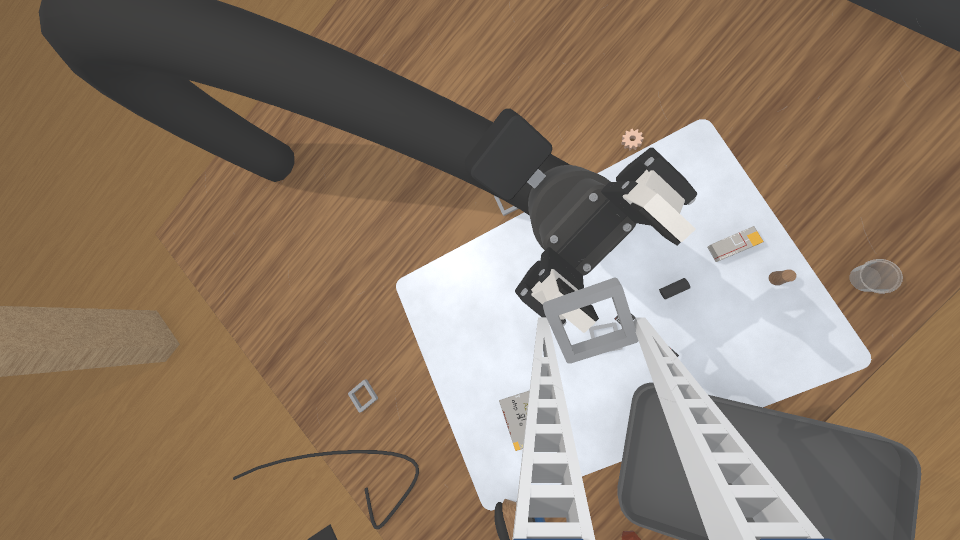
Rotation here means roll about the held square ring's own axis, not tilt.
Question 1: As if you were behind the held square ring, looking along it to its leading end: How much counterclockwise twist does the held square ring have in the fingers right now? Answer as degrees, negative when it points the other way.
+24

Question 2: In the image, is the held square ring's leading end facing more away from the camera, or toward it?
Away
